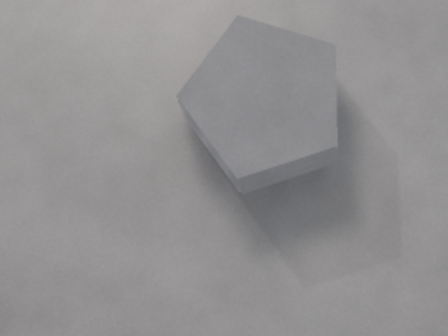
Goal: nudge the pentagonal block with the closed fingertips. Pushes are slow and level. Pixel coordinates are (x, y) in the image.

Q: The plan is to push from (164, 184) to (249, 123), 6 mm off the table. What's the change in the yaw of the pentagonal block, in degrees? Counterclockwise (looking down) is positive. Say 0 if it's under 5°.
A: 0

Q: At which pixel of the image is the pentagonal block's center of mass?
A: (265, 106)

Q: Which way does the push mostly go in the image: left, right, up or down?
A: right
